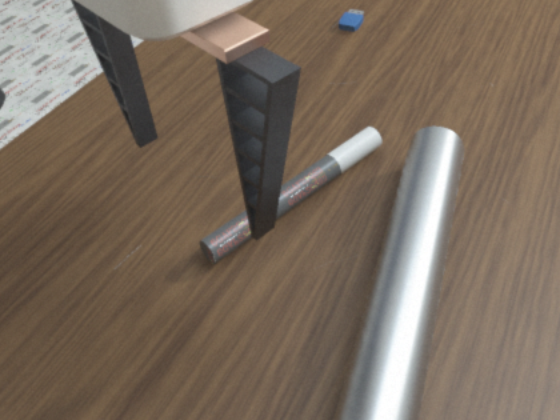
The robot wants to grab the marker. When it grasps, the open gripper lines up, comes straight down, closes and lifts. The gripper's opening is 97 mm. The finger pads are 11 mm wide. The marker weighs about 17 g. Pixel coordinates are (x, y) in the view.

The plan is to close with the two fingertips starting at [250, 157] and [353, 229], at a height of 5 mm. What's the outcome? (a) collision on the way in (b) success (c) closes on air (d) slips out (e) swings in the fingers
b
